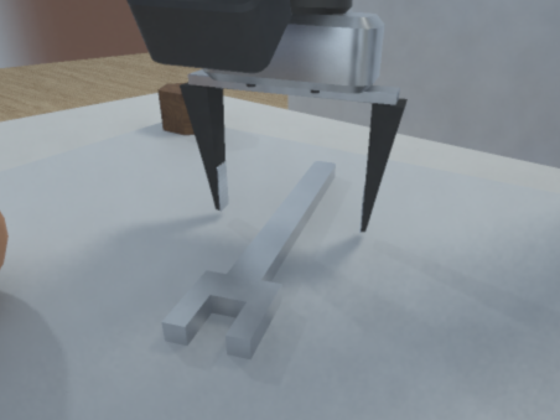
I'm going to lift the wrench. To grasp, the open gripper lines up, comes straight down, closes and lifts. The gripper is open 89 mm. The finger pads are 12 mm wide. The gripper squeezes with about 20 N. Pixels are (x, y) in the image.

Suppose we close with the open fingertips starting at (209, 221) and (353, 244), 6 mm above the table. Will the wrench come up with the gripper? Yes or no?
Yes
